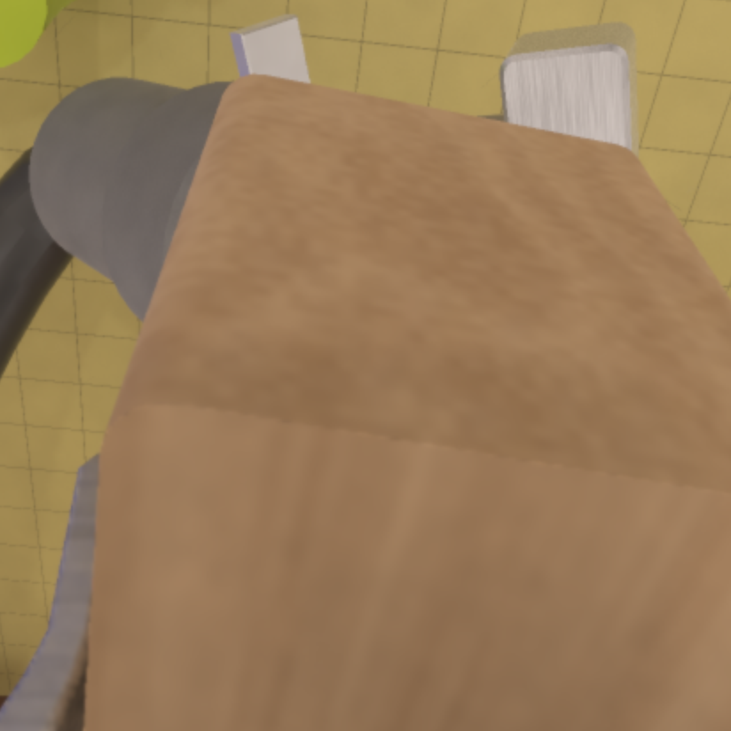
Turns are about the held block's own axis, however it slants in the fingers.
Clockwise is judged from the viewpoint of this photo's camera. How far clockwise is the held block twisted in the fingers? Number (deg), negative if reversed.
12

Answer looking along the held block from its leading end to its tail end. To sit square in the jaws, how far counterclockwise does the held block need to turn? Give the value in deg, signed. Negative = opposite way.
-12

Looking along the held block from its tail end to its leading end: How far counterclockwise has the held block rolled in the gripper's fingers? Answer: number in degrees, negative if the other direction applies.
-12
